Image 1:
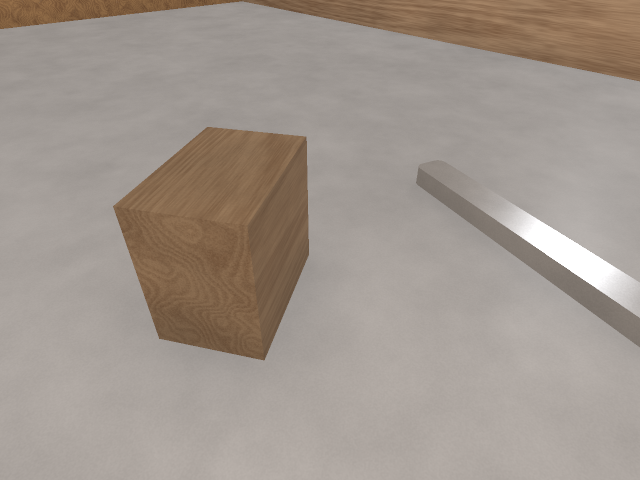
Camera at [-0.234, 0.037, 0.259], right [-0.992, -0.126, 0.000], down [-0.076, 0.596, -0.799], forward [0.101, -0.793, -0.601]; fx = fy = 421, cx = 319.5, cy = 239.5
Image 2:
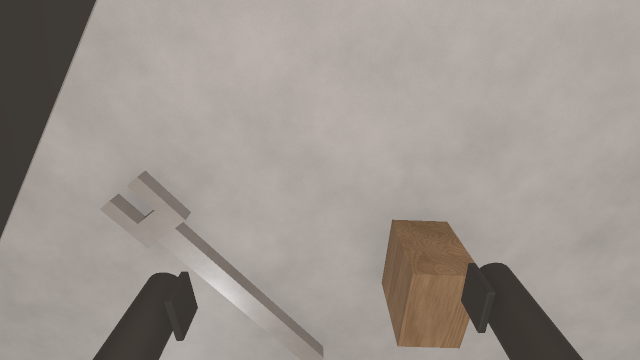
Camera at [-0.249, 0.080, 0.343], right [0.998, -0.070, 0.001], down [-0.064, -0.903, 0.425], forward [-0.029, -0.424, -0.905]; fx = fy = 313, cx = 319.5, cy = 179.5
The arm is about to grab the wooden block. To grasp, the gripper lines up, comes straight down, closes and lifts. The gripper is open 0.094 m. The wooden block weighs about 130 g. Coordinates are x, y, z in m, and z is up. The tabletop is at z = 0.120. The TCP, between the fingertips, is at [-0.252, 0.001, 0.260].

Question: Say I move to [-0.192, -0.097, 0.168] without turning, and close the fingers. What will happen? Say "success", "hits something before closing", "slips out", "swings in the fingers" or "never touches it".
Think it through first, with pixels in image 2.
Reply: Open fingertips: [350, 293] and [478, 290]
Their height above the table: 0.048 m
Way in: clear.
The fingers overlap it by 0.017 m from their tips.
Width at the pads: 0.046 m
Once gripped, the pads press on it head-on.
Weight: about 130 g
Center of mass: [423, 280], 0.004 m horizontally from the middle of where it's gripped
The pads can hold that.
Answer: success
